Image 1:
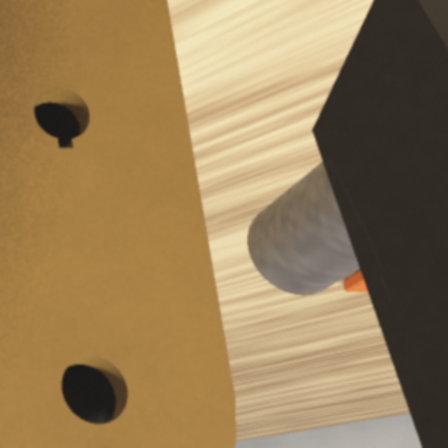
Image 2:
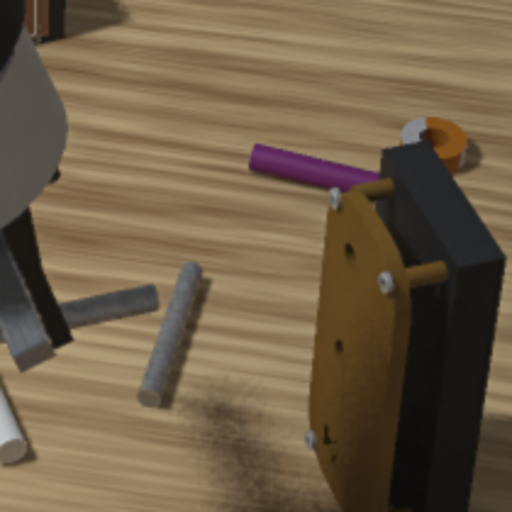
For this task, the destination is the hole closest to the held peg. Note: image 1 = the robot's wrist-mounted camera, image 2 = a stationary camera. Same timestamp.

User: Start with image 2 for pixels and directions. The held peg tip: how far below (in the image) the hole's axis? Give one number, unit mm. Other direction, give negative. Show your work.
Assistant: Tip at (155, 297), hole at (350, 256)
Gap along the axis ≈ 53.7 mm
Pushed straight in, it lands at (350, 256)
Its miss has a component of 0.0 px down in the image
Scale that way ≈ 3.9 px/mm
Offset = 0.0 / 3.9 = 0.0 mm
=> 0.0

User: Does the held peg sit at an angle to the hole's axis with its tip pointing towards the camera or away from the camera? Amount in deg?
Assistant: 0 degrees

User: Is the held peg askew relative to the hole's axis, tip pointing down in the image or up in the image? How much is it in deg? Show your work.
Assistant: Tip at (155, 297)
20 mm back along its center line: (79, 313)
If it were straight, that would be at (79, 313)
The difference has a component of 0.1 px down in the image
At about 4.04 px/mm, that's 0.1 / 4.04 = 0.0 mm
Its back end leans asin(0.0 / 20) = 0° that way
=> 0 degrees
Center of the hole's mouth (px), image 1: (94, 389)
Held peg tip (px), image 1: (293, 249)
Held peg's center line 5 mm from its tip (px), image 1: (323, 228)
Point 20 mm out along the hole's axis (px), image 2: (278, 271)
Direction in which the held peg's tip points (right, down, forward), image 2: [0.94, -0.15, 0.31]
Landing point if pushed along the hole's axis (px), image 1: (94, 389)
